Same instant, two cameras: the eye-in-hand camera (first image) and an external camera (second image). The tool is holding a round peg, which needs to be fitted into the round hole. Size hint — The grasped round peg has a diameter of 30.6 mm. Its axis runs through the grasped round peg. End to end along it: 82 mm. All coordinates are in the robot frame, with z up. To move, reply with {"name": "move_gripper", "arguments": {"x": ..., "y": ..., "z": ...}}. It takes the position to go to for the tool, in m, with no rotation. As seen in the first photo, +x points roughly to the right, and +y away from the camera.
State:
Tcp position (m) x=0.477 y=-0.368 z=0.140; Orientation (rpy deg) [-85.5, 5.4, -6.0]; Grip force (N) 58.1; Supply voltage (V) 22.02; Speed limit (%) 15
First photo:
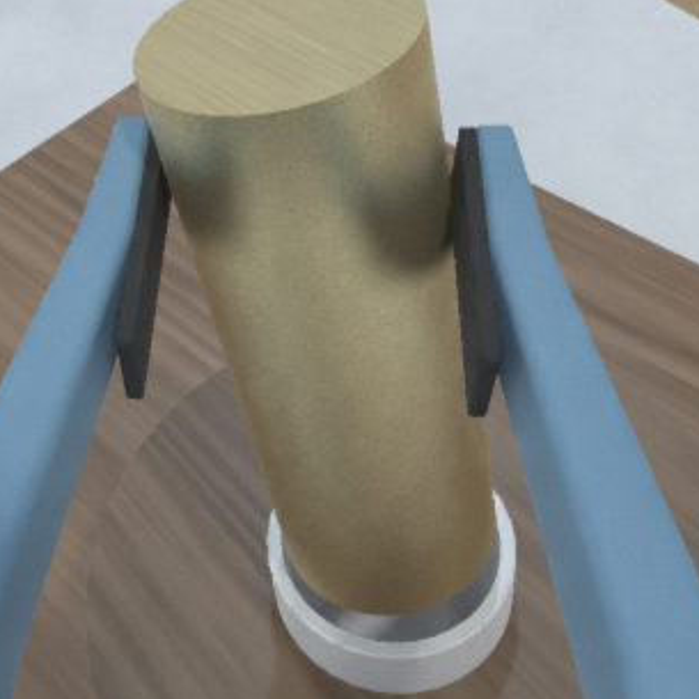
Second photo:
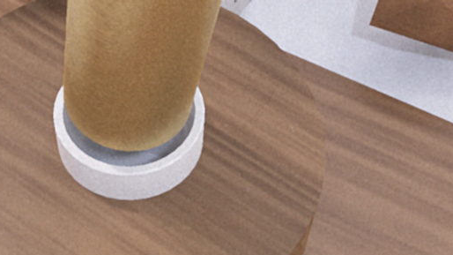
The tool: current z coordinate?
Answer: 0.140 m

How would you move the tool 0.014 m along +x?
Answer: {"name": "move_gripper", "arguments": {"x": 0.491, "y": -0.368, "z": 0.140}}

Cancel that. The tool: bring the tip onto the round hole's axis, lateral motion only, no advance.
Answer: {"name": "move_gripper", "arguments": {"x": 0.477, "y": -0.368, "z": 0.140}}
